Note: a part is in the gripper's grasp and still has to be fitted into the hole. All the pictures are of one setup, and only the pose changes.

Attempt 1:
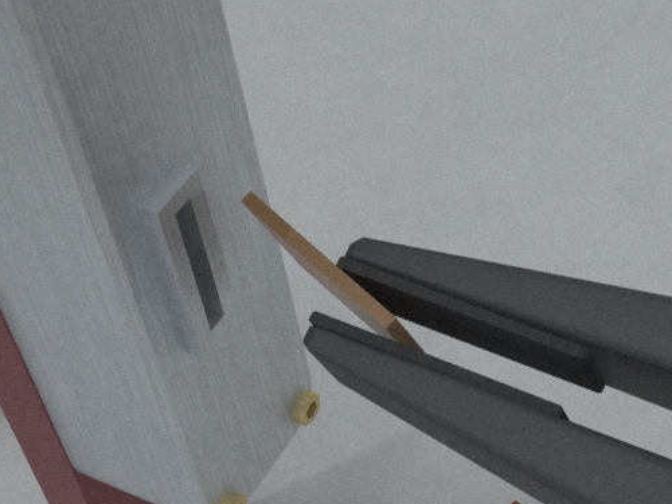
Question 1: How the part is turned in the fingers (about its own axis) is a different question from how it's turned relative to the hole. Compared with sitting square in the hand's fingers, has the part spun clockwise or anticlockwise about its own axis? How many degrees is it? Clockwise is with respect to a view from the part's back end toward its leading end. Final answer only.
0°

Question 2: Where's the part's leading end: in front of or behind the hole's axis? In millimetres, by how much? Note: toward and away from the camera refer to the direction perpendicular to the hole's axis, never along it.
11 mm behind

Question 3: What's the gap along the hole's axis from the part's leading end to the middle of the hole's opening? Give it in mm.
4 mm

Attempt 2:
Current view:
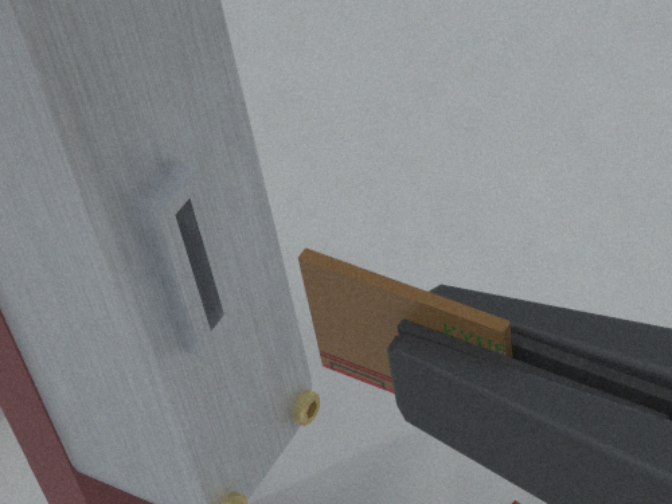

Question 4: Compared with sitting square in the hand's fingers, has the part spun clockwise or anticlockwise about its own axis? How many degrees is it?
0°

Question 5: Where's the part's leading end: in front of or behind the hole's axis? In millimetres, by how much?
0 mm

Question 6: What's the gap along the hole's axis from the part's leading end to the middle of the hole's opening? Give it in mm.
19 mm

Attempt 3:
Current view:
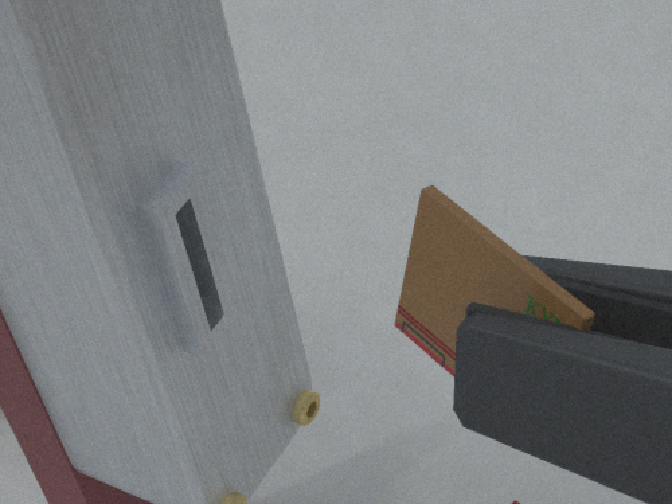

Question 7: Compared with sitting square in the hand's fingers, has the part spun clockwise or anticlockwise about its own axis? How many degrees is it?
2° anticlockwise

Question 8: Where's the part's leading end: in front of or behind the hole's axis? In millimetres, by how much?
2 mm in front

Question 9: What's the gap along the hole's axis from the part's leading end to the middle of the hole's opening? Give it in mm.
32 mm

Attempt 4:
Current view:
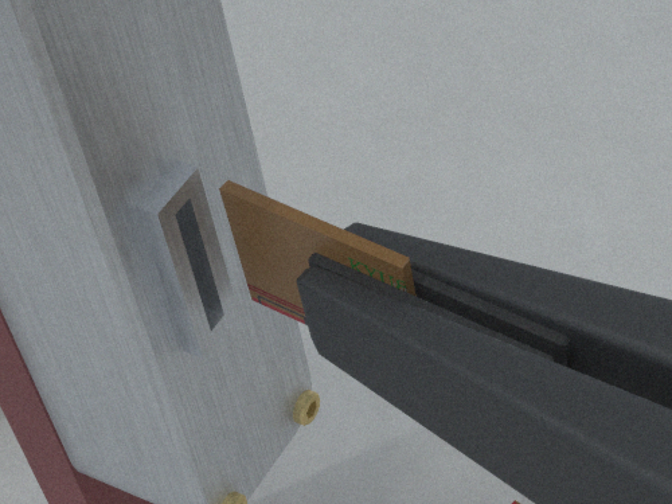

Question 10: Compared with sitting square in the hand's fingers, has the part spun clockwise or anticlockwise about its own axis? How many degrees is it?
0°

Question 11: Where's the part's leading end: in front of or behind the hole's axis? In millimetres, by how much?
4 mm behind

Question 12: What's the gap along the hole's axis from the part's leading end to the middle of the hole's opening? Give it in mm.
2 mm

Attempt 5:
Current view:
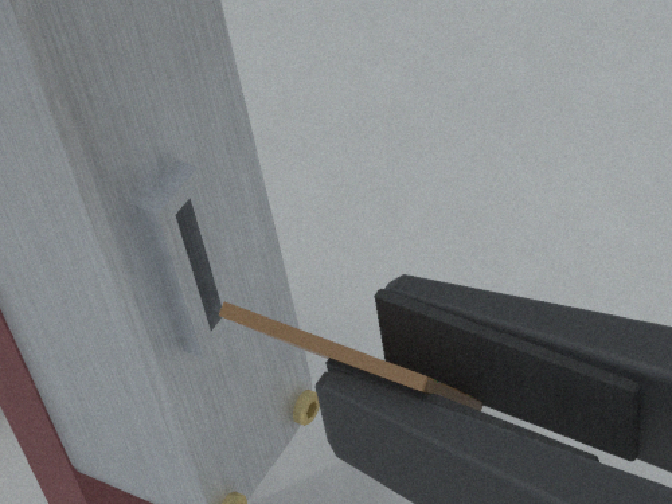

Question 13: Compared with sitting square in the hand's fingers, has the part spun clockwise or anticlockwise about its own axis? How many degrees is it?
32° anticlockwise

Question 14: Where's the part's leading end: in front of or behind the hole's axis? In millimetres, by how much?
2 mm in front

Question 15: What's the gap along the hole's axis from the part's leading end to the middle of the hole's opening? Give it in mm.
13 mm

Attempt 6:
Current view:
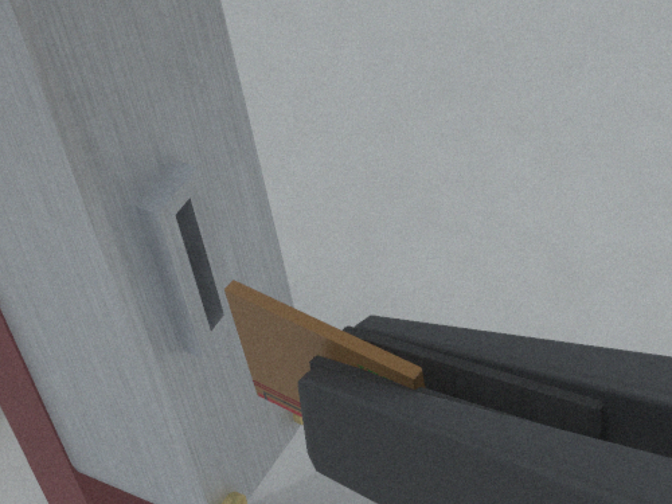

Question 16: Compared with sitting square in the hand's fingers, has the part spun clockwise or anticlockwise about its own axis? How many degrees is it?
14° anticlockwise

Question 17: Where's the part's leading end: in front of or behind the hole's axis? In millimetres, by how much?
2 mm in front

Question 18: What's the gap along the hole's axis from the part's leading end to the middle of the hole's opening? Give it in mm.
12 mm

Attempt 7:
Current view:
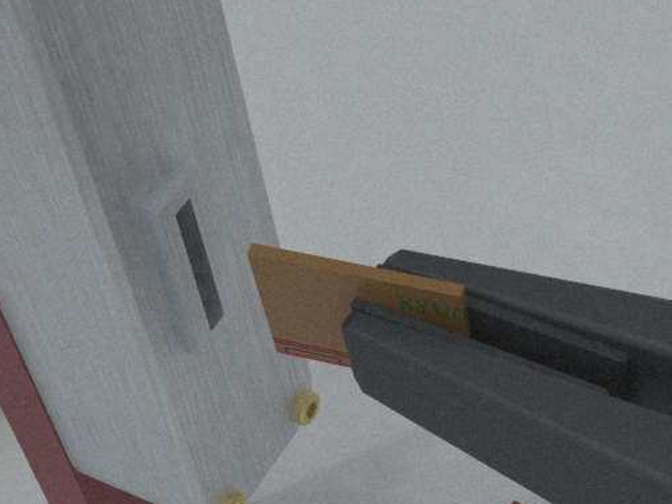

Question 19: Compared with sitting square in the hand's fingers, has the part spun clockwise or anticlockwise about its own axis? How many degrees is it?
0°

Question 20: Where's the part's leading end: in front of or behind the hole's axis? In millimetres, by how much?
5 mm behind

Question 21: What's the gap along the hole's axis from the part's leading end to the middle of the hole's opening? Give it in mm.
9 mm

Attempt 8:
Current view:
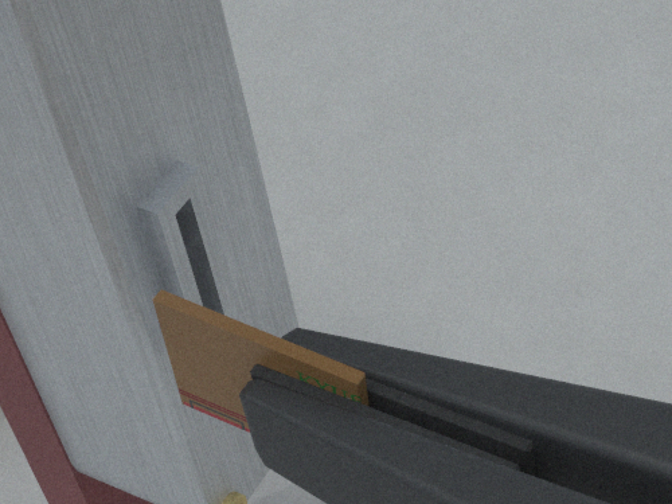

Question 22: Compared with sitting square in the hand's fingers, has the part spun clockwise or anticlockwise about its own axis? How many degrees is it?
0°

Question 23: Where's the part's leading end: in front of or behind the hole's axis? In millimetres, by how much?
8 mm in front

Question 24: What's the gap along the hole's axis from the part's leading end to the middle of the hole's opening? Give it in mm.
5 mm
